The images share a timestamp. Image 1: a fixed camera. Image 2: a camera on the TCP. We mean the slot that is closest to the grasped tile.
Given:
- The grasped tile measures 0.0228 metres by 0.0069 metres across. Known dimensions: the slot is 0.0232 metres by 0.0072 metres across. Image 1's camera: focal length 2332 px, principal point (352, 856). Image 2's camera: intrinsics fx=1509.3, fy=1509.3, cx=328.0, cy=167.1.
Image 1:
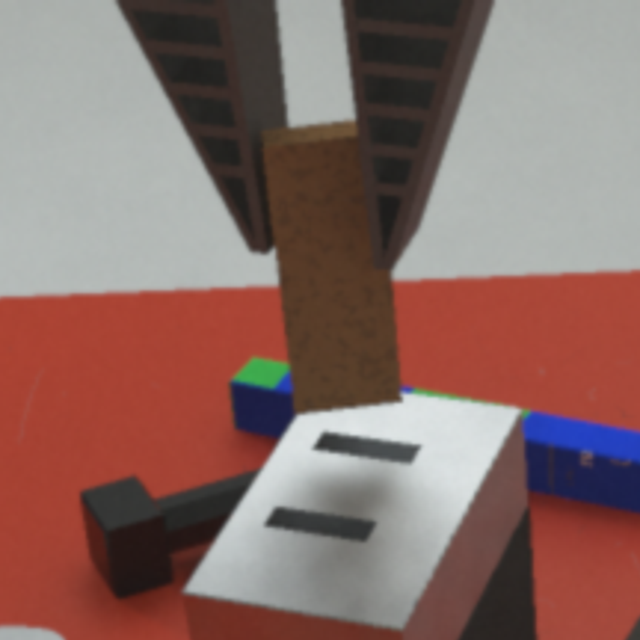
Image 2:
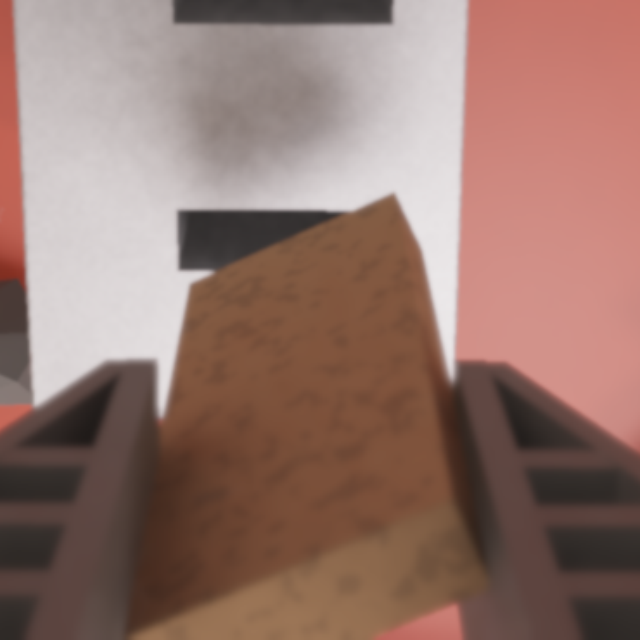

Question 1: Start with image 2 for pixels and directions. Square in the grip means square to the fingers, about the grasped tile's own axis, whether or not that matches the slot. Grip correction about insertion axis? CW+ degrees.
+25.7°
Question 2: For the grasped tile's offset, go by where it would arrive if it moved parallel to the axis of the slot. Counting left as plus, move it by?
2.4 mm
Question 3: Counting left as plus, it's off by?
-2.4 mm
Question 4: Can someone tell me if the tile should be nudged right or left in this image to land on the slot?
It should be nudged left.
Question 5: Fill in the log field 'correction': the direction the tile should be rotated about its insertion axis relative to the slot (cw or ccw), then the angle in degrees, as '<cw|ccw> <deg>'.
cw 25.7
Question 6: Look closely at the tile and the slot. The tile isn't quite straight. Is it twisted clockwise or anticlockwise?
anticlockwise
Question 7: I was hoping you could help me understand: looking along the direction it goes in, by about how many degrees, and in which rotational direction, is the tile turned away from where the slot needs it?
25.7° counterclockwise
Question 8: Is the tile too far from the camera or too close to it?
Too close to the camera, by 1.8 mm.
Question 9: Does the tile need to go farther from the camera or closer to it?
Farther from the camera, by 1.8 mm.
